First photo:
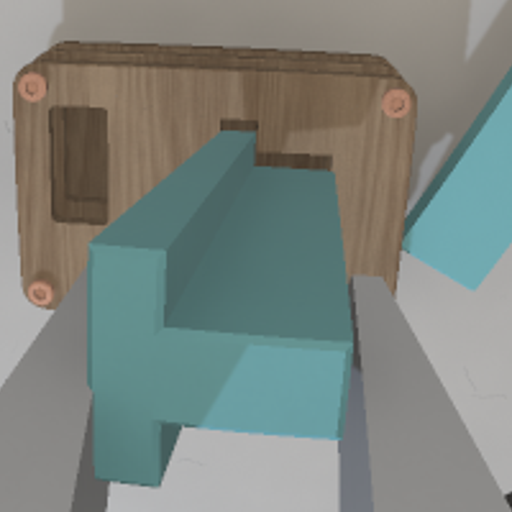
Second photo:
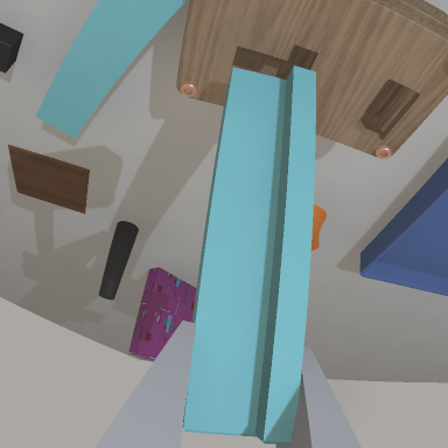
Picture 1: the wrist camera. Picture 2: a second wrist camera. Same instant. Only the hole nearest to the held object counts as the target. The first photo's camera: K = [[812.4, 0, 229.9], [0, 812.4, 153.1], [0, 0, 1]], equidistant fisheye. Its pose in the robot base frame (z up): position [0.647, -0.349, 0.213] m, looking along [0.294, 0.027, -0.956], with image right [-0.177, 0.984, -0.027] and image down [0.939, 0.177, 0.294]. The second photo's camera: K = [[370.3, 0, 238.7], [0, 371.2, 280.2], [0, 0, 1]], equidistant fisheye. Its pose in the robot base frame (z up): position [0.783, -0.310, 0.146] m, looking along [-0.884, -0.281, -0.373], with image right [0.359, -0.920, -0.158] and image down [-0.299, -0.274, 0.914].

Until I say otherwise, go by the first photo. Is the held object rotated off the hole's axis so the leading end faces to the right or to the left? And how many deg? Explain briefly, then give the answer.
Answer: Leading end at [276, 189]
50 mm back along its center line: [259, 241]
If it were straight, that would be at [283, 289]
The difference has a component of 20.0 px to the left
At about 6.02 px/mm, that's 20.0 / 6.02 = 3.3 mm
Its back end leans asin(3.3 / 50) = 4° that way, so its leading end points to the right
Answer: Right, 4°
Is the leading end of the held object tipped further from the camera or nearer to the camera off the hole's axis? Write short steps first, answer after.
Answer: Leading end at [276, 189]
50 mm back along its center line: [259, 241]
If it were straight, that would be at [283, 289]
The difference has a component of 47.3 px nearer to the camera
At about 5.44 px/mm, that's 47.3 / 5.44 = 8.7 mm
Its back end leans asin(8.7 / 50) = 10° that way, so its leading end points further from the camera
Answer: Further
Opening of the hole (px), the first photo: [275, 176]
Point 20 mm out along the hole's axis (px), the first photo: [277, 206]
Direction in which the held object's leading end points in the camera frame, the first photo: [0.11, -0.13, 0.99]
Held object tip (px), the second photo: [267, 84]
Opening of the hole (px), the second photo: [269, 68]
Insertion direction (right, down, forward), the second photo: [0.16, -0.91, 0.37]
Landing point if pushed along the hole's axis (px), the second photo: [269, 68]
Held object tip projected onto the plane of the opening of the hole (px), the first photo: [274, 176]
